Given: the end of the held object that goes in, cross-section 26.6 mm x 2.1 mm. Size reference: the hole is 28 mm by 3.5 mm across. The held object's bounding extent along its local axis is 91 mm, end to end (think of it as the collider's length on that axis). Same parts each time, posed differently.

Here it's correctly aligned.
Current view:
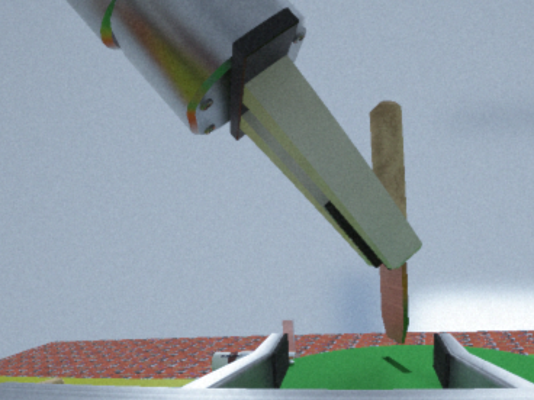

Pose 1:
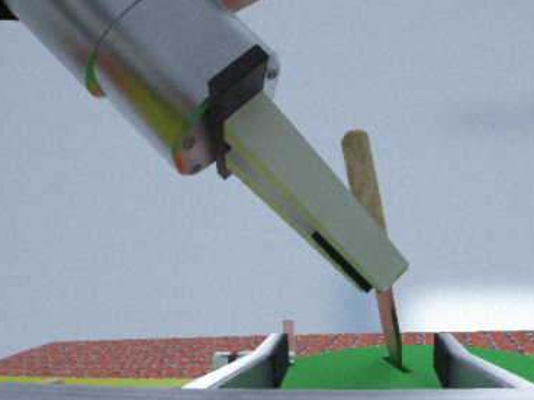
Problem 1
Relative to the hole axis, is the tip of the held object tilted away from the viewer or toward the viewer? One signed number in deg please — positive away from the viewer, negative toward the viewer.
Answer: -4

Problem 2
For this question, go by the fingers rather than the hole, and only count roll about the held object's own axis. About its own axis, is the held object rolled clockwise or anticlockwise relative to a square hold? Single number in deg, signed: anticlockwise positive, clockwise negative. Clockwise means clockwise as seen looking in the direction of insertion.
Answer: -7
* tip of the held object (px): (396, 361)
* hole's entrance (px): (395, 364)

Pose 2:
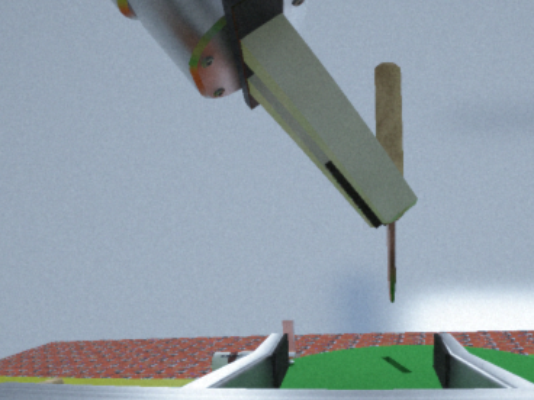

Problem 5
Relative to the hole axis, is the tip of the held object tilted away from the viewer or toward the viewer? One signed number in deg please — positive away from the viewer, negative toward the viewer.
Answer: -2

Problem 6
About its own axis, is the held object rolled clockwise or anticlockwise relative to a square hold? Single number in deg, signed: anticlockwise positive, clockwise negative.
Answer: -10
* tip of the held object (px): (391, 300)
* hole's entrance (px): (395, 364)
